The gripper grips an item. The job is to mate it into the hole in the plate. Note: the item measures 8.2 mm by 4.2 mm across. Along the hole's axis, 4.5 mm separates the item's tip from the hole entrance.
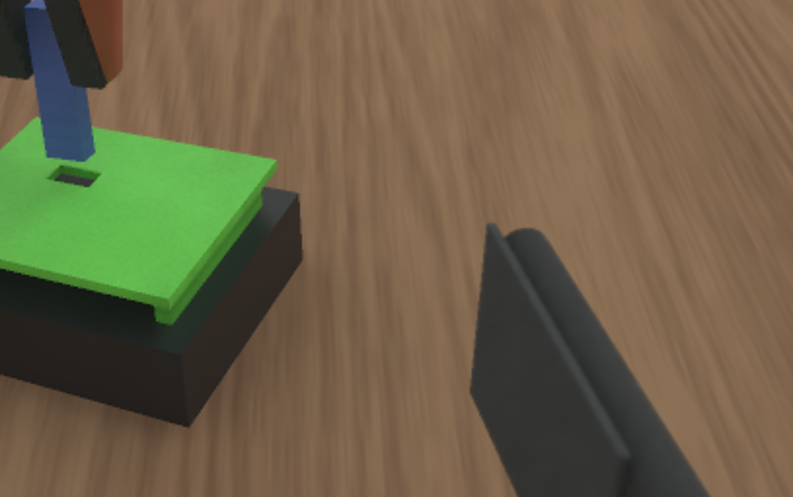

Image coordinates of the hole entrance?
(73, 175)

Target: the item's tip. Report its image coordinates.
(70, 154)

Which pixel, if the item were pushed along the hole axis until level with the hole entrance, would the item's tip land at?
(73, 175)

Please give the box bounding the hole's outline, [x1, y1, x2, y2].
[45, 164, 101, 186]

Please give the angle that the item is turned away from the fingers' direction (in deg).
16

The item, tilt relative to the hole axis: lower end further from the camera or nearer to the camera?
Nearer

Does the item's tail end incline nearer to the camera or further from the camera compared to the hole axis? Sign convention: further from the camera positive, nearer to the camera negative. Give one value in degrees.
6

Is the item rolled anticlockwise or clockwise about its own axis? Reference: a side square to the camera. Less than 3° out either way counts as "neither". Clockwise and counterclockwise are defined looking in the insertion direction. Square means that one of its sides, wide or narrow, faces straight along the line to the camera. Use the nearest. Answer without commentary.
Clockwise

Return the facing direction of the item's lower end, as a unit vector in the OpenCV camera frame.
[0.12, 0.93, 0.35]

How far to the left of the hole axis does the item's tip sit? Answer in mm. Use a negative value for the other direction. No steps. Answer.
0.0
